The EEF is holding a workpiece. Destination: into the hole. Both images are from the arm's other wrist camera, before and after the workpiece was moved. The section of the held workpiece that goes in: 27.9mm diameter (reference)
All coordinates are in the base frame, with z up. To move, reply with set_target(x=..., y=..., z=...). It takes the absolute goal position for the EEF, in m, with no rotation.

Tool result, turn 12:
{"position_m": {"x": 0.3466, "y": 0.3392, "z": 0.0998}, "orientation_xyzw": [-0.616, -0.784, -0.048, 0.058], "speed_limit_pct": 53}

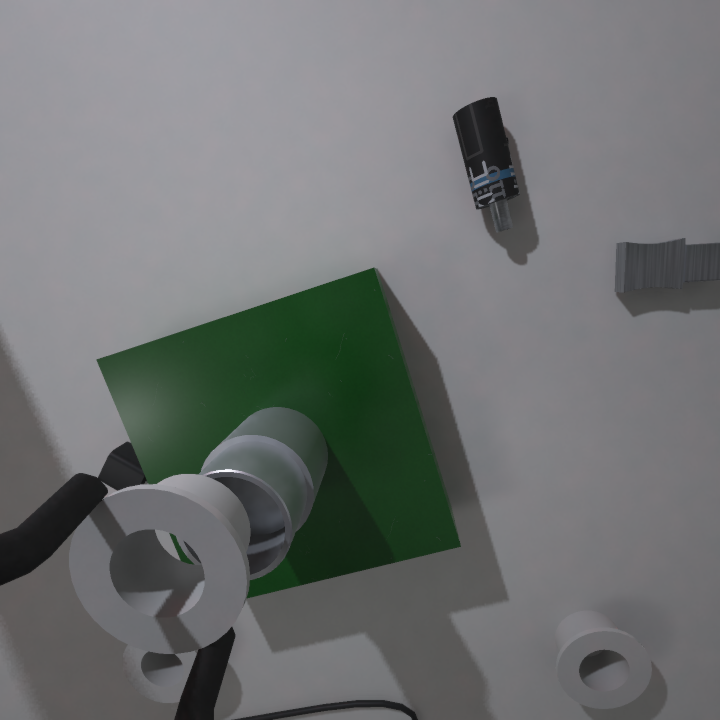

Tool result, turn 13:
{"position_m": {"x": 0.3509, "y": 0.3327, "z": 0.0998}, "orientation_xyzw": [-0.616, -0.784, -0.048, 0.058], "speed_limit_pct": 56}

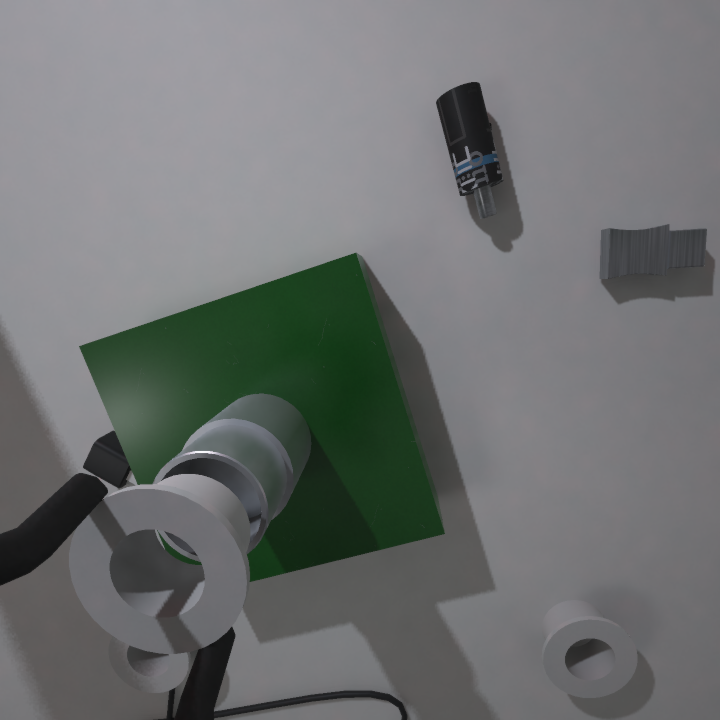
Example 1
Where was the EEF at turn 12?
{"x": 0.3466, "y": 0.3392, "z": 0.0998}
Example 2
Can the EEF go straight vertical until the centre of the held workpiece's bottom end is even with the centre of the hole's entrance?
set_target(x=0.3509, y=0.3327, z=0.0912)
